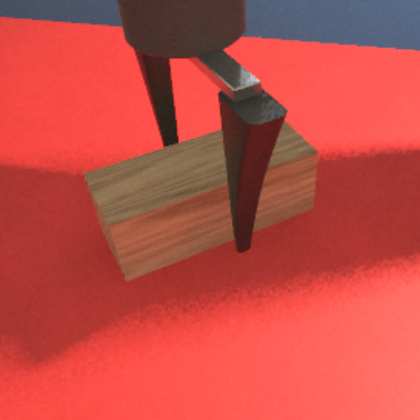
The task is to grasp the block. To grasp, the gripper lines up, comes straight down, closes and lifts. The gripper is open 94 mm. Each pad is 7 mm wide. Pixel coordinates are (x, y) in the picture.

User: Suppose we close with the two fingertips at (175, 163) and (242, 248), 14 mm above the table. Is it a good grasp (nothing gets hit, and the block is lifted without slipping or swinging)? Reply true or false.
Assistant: true
